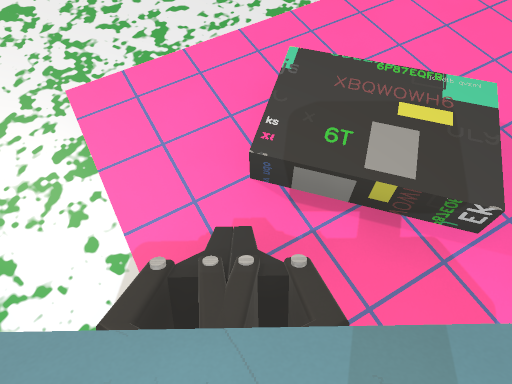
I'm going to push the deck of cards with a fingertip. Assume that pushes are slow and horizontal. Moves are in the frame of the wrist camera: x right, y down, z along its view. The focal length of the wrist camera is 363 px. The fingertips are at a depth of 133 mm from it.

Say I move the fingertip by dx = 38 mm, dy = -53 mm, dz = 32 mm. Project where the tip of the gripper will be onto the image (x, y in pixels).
(322, 123)

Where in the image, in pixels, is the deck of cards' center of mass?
(374, 130)

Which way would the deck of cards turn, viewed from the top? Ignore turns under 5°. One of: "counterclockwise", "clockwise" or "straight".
clockwise
